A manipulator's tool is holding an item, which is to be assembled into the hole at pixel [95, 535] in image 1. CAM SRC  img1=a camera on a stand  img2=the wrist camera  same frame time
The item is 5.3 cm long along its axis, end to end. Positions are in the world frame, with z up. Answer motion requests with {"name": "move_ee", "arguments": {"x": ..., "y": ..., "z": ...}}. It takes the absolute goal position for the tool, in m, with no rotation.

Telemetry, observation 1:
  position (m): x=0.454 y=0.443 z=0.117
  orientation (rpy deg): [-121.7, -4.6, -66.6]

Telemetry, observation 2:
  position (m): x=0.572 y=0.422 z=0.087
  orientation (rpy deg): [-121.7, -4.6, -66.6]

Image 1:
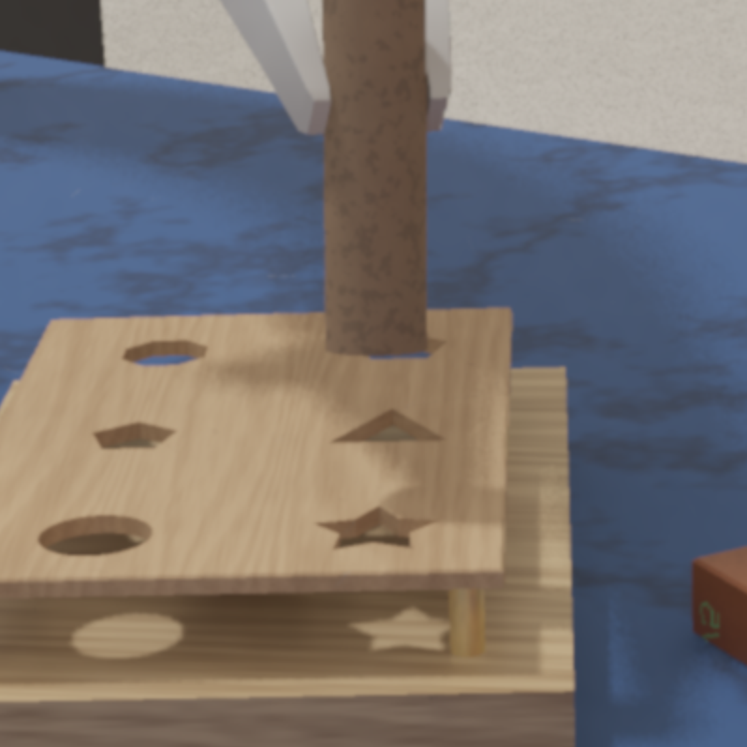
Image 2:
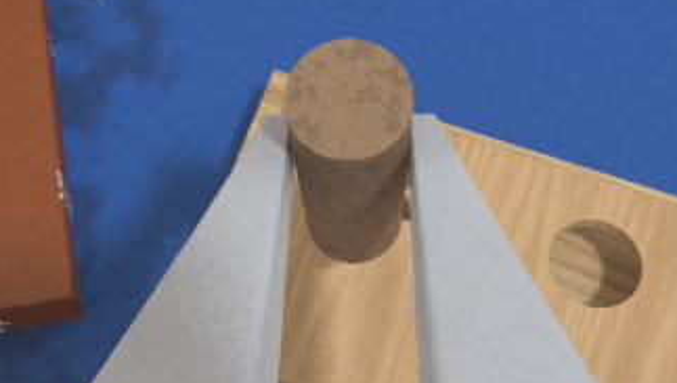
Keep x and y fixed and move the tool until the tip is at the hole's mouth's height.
{"name": "move_ee", "arguments": {"x": 0.572, "y": 0.422, "z": 0.065}}

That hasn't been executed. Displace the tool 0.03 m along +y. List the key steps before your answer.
Now at x=0.572 y=0.422 z=0.087
Move by x=0.000 y=0.030 z=0.000
x: 0.572 + 0.000 = 0.572
y: 0.422 + 0.030 = 0.452
z: 0.087 + 0.000 = 0.087
So: {"name": "move_ee", "arguments": {"x": 0.572, "y": 0.452, "z": 0.087}}

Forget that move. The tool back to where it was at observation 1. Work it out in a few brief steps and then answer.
Now at x=0.572 y=0.422 z=0.087
Move by x=-0.118 y=0.021 z=0.030
x: 0.572 - 0.118 = 0.454
y: 0.422 + 0.021 = 0.443
z: 0.087 + 0.030 = 0.117
So: {"name": "move_ee", "arguments": {"x": 0.454, "y": 0.443, "z": 0.117}}
